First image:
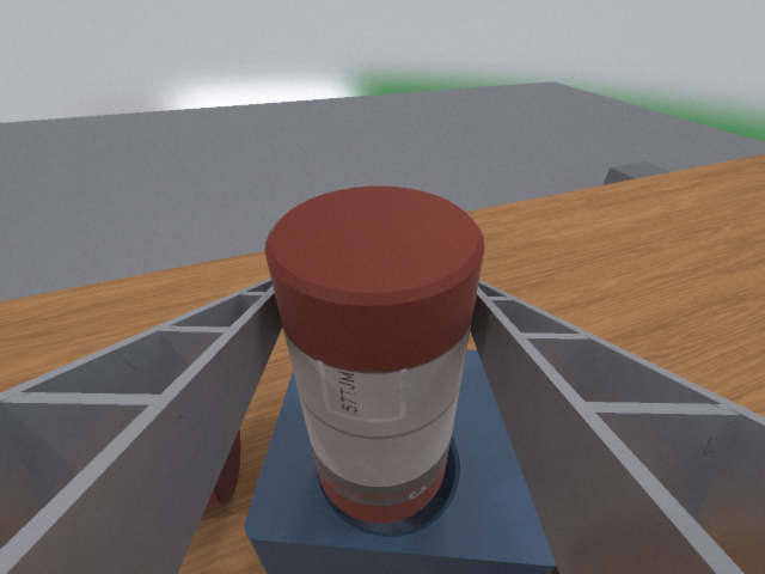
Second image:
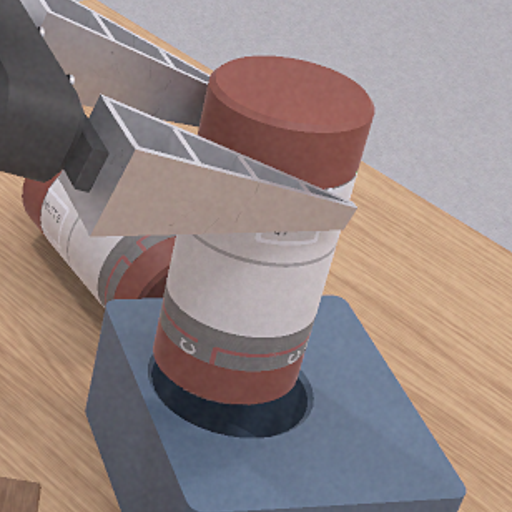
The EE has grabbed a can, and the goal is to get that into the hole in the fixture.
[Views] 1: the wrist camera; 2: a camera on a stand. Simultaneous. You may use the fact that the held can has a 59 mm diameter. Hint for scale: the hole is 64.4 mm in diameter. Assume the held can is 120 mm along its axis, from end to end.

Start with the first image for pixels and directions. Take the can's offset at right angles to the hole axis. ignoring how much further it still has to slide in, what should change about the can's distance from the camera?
make it farther

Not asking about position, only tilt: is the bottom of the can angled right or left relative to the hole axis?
Right

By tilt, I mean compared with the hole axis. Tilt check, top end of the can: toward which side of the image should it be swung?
Right

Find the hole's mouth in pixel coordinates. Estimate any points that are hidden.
(388, 457)

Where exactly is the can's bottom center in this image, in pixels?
(381, 455)

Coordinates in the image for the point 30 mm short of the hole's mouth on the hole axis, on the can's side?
(390, 421)

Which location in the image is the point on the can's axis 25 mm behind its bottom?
(380, 424)

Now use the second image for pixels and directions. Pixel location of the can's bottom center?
(224, 363)

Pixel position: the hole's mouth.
(230, 382)

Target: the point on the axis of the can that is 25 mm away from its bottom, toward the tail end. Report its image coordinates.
(237, 312)

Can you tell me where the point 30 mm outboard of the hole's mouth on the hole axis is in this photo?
(247, 323)

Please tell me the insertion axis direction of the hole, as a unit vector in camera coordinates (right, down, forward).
[-0.12, 0.77, 0.63]

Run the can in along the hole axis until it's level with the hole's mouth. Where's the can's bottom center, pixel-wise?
(220, 377)

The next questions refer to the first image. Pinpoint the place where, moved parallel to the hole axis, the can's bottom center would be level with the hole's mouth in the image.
(381, 463)

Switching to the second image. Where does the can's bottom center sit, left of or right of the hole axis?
Left

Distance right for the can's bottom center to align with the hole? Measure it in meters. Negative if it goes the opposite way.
0.0044
